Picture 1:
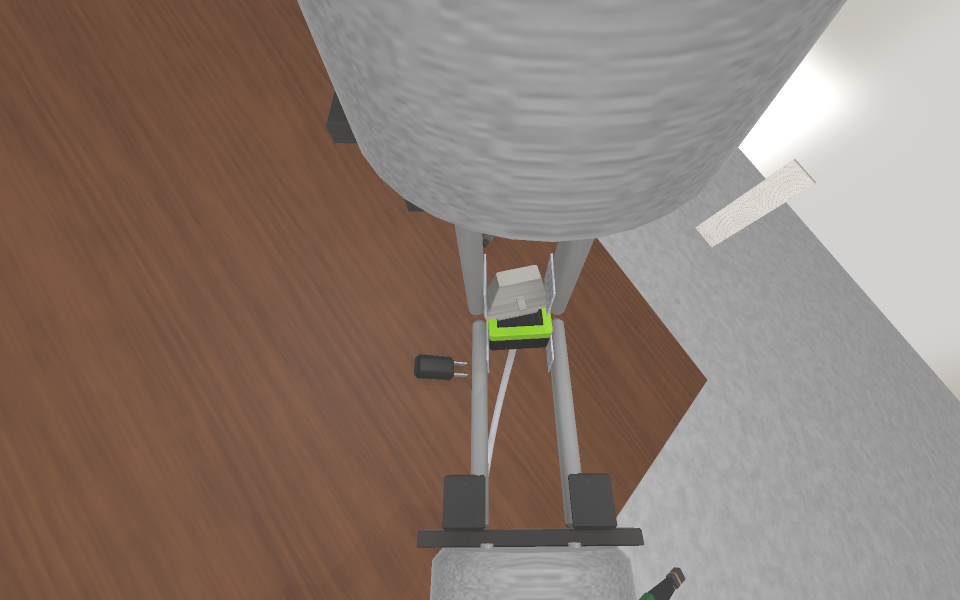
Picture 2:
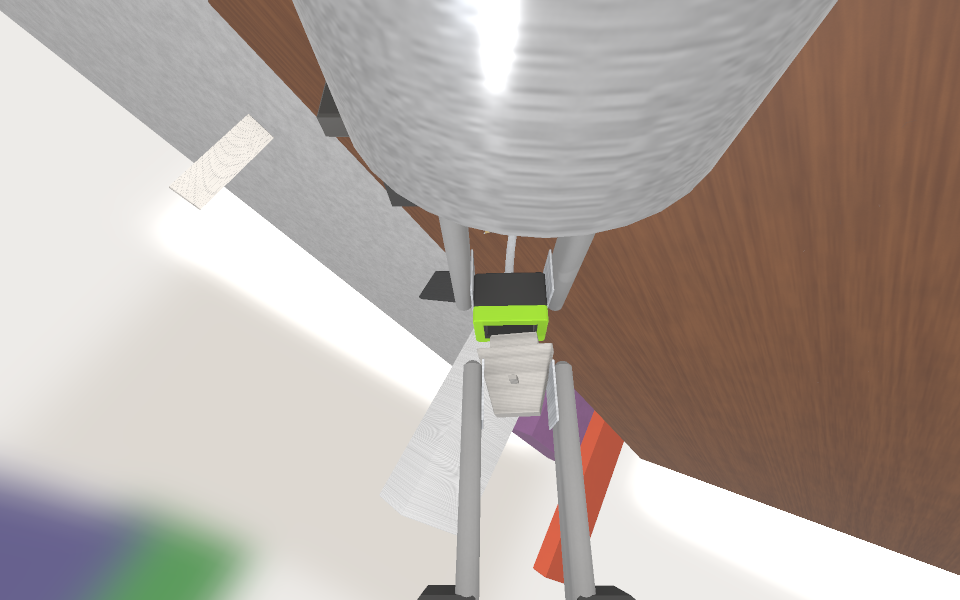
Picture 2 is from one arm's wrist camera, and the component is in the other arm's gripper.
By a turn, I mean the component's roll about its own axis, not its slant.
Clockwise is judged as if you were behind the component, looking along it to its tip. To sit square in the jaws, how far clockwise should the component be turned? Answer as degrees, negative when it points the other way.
13
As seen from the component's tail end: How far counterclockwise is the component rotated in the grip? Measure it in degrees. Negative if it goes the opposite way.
13
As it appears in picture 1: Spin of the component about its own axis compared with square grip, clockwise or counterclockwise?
Counterclockwise
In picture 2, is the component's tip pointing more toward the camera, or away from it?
Away
